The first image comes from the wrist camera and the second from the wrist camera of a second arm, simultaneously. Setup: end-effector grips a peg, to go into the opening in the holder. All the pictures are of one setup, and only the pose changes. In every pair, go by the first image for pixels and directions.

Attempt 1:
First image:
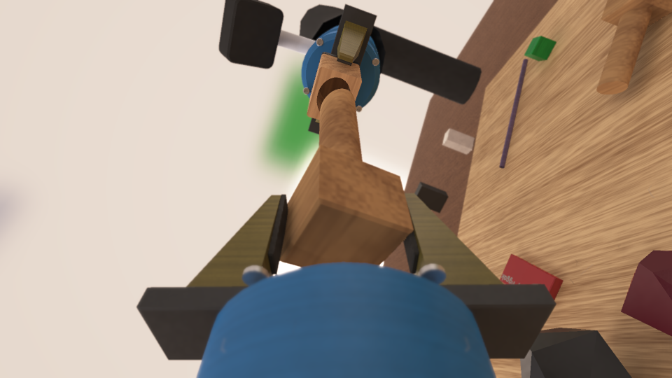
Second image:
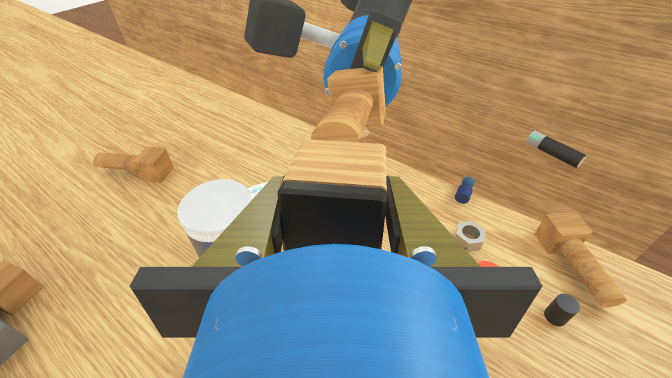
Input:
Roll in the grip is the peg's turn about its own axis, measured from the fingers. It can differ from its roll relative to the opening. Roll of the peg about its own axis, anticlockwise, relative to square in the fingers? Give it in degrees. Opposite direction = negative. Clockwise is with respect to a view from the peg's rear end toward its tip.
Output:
-28

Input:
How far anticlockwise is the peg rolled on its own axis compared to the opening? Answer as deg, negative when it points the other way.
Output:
-9

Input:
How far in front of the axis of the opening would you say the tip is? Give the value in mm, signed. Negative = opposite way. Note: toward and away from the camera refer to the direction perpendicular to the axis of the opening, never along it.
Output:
5.9
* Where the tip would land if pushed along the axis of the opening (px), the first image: [337, 88]

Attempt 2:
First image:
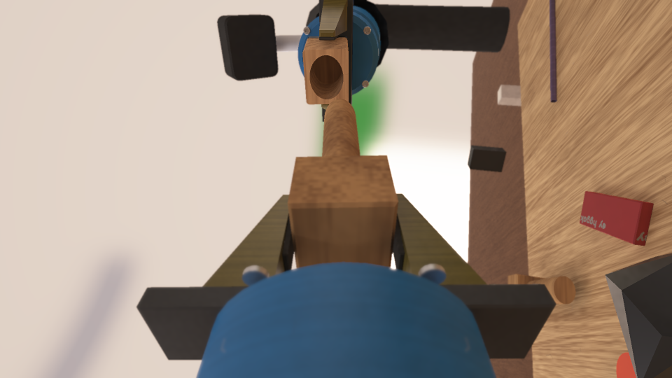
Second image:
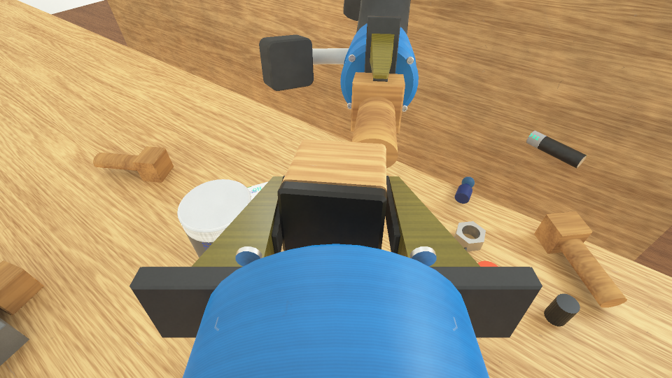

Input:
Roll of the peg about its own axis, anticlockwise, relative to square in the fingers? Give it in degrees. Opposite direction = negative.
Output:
0

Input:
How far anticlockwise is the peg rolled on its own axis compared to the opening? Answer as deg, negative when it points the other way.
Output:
0

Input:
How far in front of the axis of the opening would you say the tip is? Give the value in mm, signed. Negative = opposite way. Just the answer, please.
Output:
-10.8
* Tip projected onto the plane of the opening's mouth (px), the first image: [340, 97]

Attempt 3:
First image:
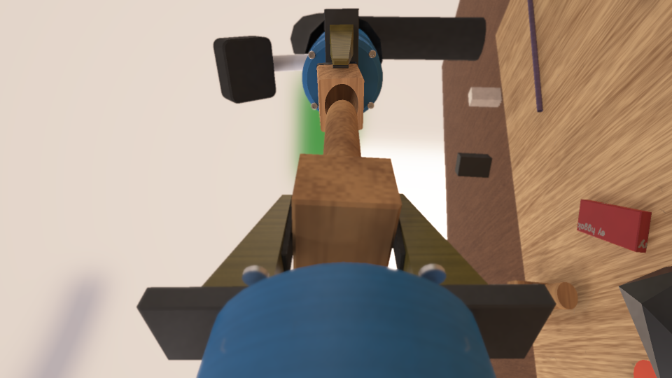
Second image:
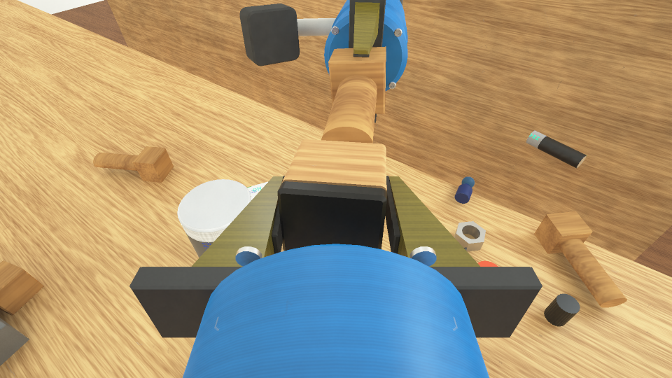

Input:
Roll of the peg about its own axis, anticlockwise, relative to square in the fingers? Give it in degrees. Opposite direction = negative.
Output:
-4

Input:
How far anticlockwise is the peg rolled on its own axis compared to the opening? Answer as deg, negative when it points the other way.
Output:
-4

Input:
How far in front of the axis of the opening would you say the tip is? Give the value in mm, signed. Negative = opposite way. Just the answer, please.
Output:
0.6
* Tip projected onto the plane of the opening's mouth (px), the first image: [338, 105]

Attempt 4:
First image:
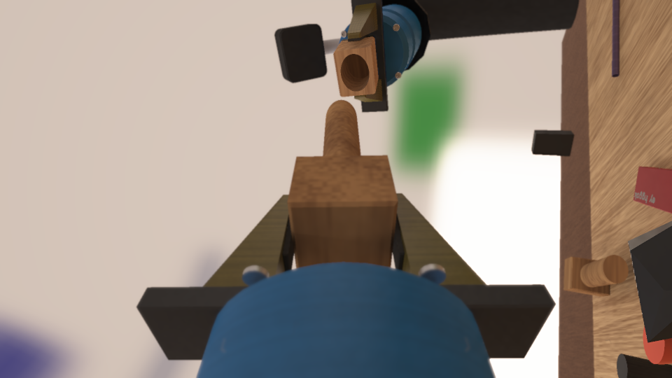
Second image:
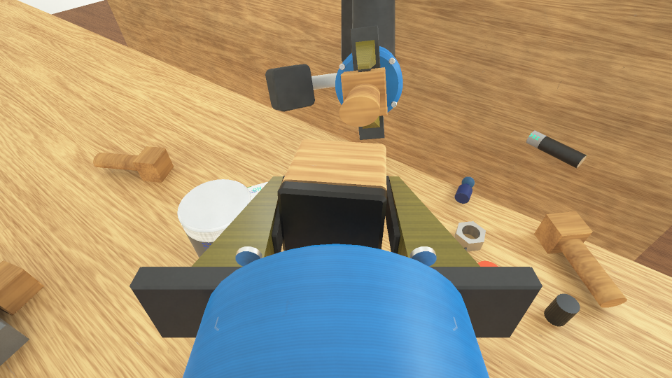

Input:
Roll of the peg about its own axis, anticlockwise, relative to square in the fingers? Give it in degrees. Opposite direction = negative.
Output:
0

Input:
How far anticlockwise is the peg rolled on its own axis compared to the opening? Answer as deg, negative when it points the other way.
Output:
-8

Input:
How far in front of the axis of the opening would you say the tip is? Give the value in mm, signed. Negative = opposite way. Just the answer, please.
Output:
-1.8
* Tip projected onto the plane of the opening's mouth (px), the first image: [357, 77]
